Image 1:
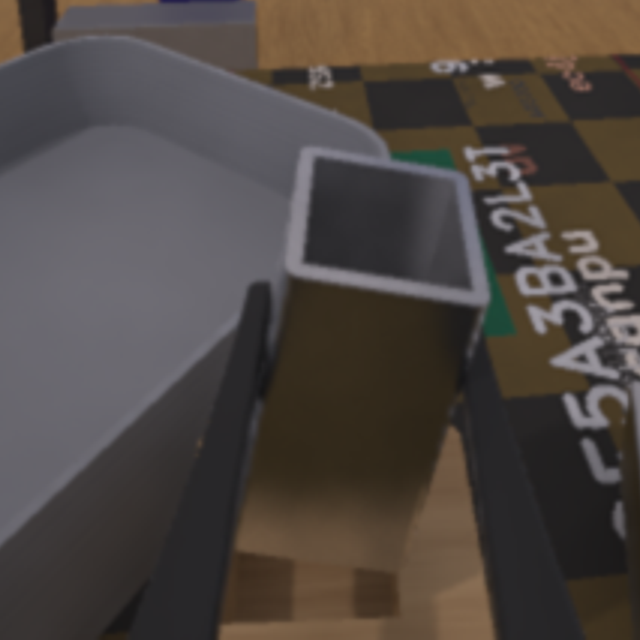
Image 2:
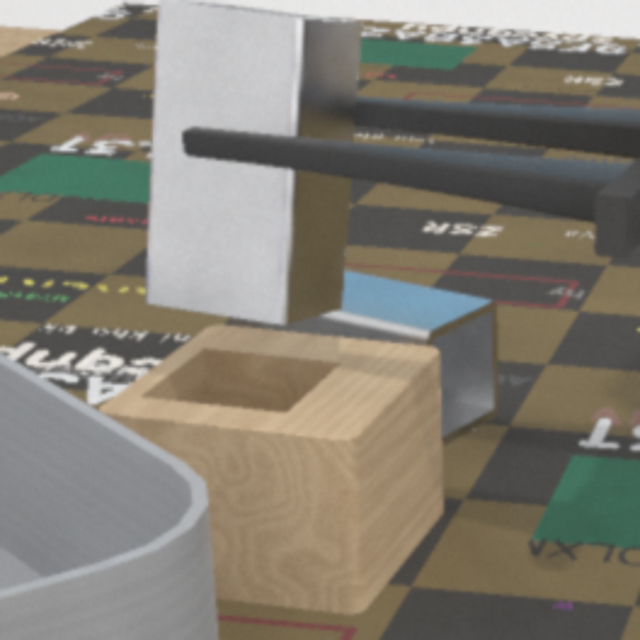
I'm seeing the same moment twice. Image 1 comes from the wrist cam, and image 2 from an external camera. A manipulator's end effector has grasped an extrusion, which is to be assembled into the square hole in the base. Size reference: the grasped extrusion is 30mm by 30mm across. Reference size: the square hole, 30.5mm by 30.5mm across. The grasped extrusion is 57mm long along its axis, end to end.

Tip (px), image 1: (322, 469)
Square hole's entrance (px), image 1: (313, 526)
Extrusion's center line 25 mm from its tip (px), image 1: (348, 367)
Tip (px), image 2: (246, 305)
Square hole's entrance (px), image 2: (243, 379)
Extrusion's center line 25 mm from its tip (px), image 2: (253, 179)
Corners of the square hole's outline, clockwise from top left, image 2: (139, 396), (203, 348), (342, 362), (286, 413)
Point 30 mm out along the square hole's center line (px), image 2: (234, 235)
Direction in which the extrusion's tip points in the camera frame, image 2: [-0.12, 0.96, 0.26]
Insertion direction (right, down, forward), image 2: [-0.05, 0.90, 0.43]
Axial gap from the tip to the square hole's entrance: 15.2 mm
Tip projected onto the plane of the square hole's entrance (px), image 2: (251, 376)
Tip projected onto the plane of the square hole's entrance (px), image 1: (323, 530)
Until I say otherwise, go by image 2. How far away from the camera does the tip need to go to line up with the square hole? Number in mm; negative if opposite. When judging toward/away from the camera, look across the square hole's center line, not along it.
-1.3
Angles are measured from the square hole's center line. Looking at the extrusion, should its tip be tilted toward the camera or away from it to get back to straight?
away
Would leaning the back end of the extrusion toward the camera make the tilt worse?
No
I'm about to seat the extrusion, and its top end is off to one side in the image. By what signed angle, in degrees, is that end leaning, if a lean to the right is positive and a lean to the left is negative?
7°
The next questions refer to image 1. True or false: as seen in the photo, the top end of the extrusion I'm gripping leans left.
False
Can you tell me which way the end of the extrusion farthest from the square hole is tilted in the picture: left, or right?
Right
